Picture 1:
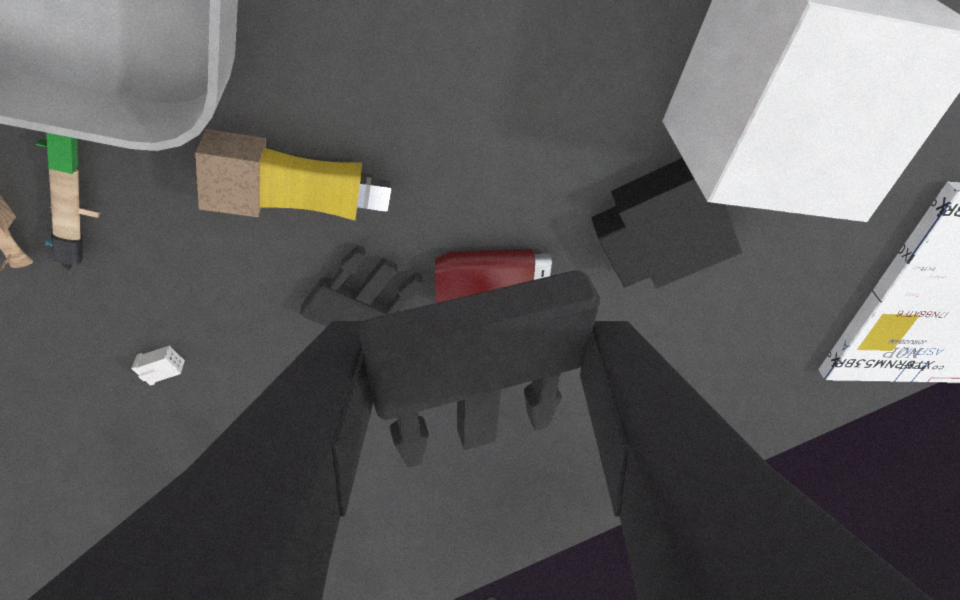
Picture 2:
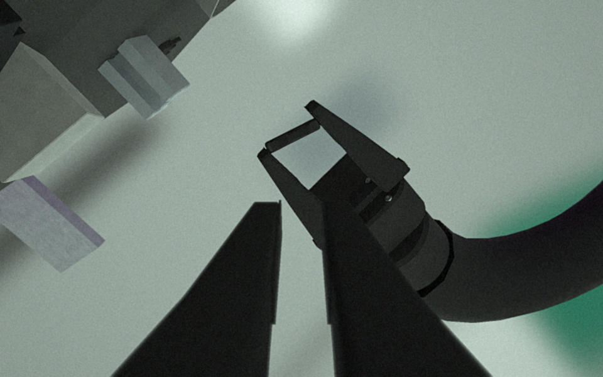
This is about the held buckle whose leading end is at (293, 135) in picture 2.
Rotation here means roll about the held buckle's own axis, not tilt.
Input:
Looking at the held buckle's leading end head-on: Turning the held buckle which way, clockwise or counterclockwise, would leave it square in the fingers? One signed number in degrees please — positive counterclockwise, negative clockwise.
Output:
+18
